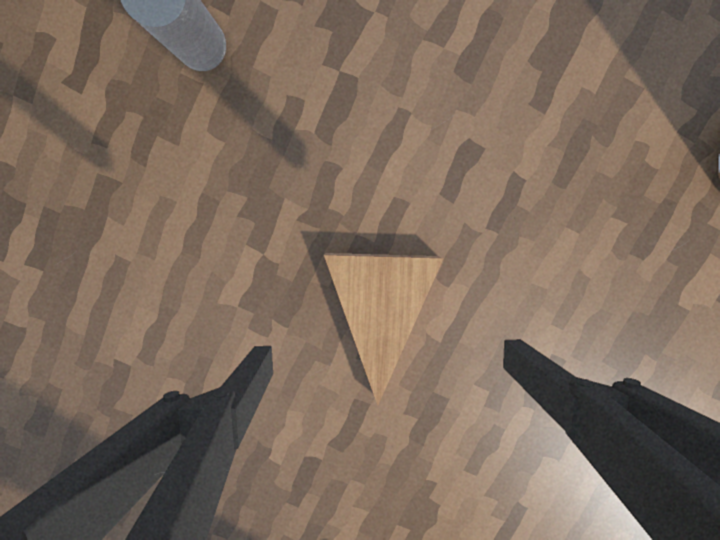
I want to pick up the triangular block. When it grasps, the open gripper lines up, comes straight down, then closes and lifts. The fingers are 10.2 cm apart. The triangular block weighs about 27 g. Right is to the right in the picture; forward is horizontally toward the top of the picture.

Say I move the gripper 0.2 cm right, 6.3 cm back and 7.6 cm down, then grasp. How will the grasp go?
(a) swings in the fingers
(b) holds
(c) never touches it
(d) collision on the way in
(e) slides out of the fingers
b
